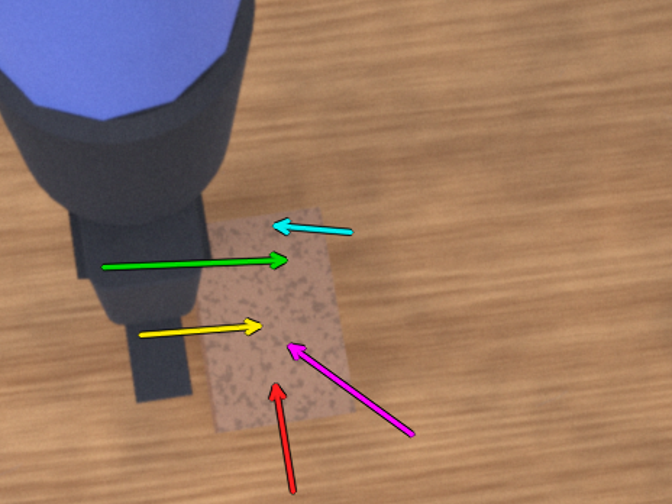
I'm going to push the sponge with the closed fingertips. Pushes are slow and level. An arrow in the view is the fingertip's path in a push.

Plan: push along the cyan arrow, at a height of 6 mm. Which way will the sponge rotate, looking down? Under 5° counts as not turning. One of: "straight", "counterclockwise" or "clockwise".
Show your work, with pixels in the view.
The push goes from [350, 232] to [276, 225].
In the view, it goes mostly left.
The center of mass is at [266, 323].
The push's line passes above the center of mass.
Pushing left, above the center of mass, turns it counterclockwise.
Answer: counterclockwise
